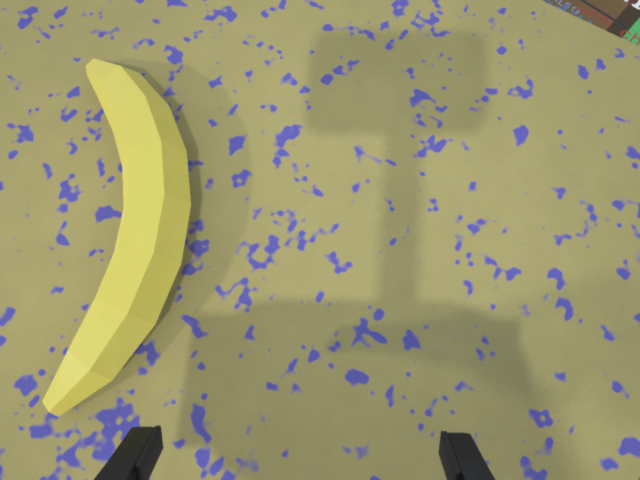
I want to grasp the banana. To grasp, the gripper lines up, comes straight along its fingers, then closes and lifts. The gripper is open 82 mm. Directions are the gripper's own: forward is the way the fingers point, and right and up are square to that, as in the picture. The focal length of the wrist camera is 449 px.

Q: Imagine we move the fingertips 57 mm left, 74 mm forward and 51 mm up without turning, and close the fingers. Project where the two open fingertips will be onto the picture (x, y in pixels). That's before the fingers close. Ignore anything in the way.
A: [77, 208] and [271, 210]

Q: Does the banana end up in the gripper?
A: Yes

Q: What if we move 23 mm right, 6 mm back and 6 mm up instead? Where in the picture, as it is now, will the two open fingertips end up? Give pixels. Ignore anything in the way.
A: [234, 435] and [529, 441]

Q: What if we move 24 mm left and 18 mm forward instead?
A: [111, 395] and [355, 399]

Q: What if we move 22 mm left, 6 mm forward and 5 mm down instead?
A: [100, 434] and [362, 439]

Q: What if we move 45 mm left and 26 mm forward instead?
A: [61, 380] and [293, 384]

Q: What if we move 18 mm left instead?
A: [103, 434] and [378, 439]

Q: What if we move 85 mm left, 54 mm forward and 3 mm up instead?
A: [2, 332] and [200, 335]
